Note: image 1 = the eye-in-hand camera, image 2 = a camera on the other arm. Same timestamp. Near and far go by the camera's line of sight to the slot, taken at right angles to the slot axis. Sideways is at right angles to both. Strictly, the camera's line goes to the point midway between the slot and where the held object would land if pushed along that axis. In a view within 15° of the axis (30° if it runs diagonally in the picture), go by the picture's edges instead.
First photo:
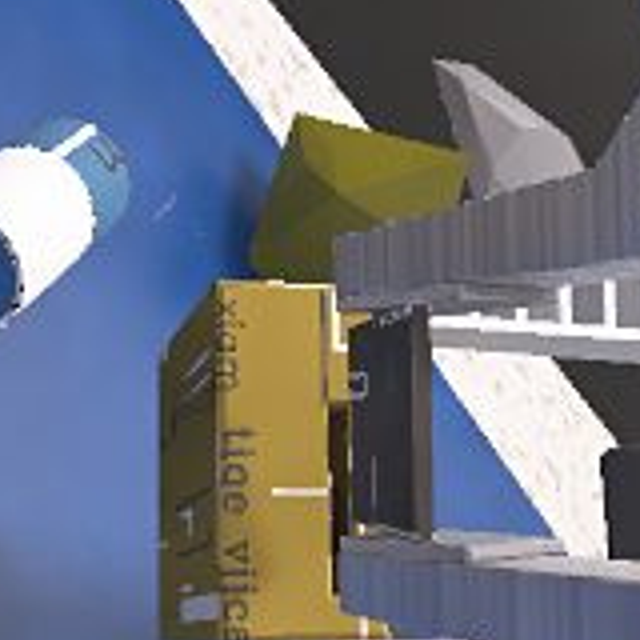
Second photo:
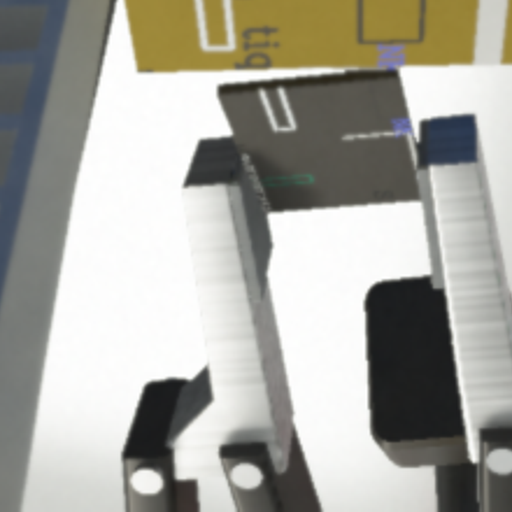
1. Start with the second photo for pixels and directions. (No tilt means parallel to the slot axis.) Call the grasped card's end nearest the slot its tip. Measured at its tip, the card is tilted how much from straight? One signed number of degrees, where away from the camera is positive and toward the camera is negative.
-5°
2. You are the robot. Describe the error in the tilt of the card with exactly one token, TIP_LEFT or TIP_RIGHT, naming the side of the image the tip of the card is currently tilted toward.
TIP_LEFT
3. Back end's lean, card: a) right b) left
a
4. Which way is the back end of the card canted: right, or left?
It's canted right.
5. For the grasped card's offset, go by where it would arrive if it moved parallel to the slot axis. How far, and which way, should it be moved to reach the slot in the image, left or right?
8.5 mm right
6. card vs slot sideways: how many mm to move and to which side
8.5 mm, right
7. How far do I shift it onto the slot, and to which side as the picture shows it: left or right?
8.5 mm to the right
